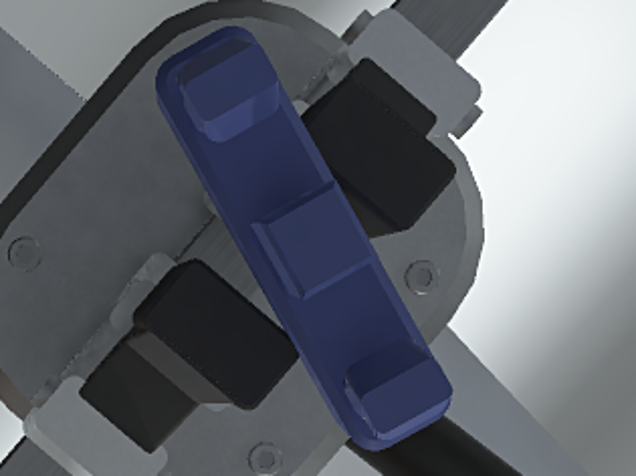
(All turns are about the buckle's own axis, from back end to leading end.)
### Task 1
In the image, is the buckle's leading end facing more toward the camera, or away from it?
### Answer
toward
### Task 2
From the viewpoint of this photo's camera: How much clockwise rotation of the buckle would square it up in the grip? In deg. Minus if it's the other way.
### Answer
-20
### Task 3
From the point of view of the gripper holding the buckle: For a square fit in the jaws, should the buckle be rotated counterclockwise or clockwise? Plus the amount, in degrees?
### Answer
20° clockwise
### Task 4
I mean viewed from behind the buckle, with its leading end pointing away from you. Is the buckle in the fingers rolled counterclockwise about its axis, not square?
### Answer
yes
